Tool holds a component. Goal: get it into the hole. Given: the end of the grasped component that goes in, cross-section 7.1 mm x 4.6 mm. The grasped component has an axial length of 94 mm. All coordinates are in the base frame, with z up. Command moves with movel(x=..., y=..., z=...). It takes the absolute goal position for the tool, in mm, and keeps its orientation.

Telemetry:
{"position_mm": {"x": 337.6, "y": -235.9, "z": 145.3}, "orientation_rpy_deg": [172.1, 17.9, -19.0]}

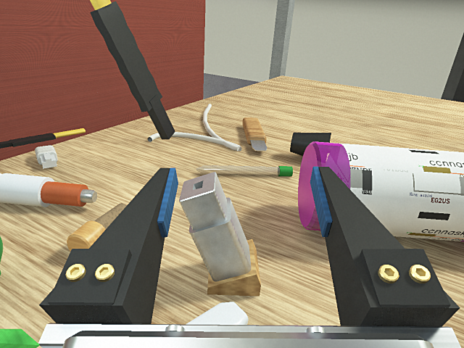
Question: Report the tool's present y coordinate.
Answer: -235.9

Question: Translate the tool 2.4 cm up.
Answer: movel(x=337.6, y=-235.9, z=169.3)
